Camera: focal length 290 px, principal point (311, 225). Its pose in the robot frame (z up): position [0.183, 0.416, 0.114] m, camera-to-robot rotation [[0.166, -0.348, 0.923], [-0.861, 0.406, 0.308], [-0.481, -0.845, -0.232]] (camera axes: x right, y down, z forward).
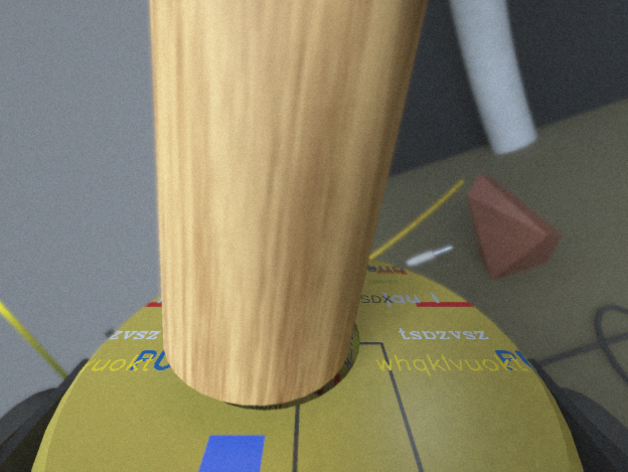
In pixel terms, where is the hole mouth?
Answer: (276, 332)
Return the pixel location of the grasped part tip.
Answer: (262, 324)
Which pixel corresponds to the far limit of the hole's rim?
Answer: (272, 287)
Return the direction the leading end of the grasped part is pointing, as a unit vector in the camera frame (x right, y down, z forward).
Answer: [-0.14, 0.93, 0.33]
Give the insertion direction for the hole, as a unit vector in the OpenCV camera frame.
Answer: [0.00, 0.94, 0.35]
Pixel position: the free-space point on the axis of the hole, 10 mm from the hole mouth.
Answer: (273, 280)
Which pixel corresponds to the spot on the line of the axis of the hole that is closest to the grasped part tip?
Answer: (275, 313)
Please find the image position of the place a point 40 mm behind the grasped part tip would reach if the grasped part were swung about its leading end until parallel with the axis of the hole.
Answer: (239, 16)
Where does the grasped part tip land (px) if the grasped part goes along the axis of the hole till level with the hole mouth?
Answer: (263, 343)
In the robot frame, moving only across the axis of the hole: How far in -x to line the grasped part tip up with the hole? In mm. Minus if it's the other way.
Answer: -3
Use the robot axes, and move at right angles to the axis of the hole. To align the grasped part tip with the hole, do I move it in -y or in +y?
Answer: -y
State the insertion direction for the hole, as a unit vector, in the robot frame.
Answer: [0.00, 0.49, -0.87]
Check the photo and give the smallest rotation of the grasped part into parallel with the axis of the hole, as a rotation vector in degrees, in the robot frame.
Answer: [-8, -2, -1]
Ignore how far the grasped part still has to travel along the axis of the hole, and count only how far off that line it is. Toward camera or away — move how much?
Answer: 2 mm away from the camera.
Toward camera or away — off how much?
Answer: 2 mm toward the camera.
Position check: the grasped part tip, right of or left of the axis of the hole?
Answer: Left
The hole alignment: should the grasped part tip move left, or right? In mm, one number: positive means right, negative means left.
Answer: +2
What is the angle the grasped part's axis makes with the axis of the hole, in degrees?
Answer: 7.9°
